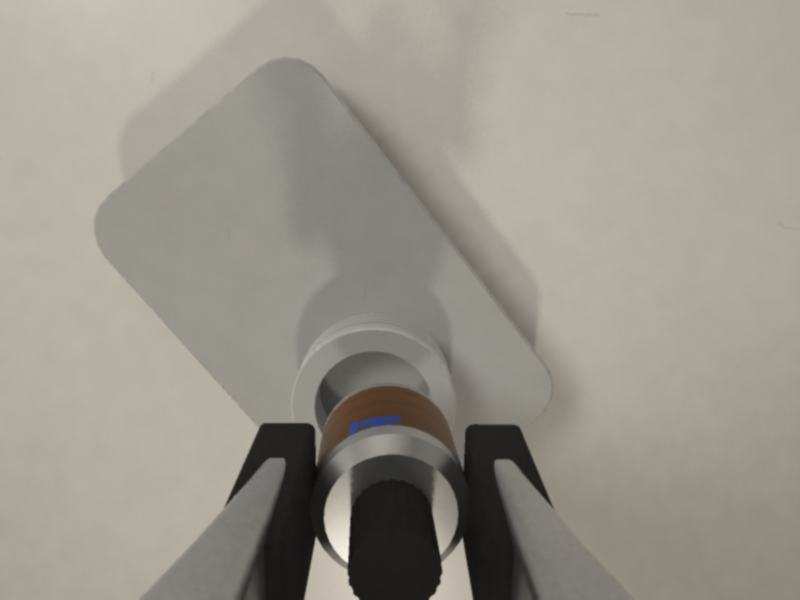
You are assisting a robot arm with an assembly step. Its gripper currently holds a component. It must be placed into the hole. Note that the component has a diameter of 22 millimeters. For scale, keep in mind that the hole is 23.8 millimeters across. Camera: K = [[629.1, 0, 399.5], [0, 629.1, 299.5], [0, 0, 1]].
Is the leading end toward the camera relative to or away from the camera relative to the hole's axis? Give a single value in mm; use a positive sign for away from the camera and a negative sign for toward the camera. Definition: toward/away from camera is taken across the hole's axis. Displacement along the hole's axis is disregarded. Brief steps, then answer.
Leading end at (386, 439), hole at (373, 407)
Gap along the axis ≈ 17.8 mm
Pushed straight in, it lands at (386, 401)
Its miss has a component of 6.9 px toward the camera
Scale that way ≈ 4.69 px/mm
Offset = 6.9 / 4.69 = 1.5 mm
Final answer: -1.5
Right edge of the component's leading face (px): (437, 439)
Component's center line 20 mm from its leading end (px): (390, 498)
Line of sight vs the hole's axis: 22 degrees
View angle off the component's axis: 24 degrees
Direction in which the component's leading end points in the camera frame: [-0.05, -0.20, 0.98]
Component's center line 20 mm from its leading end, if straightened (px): (386, 499)
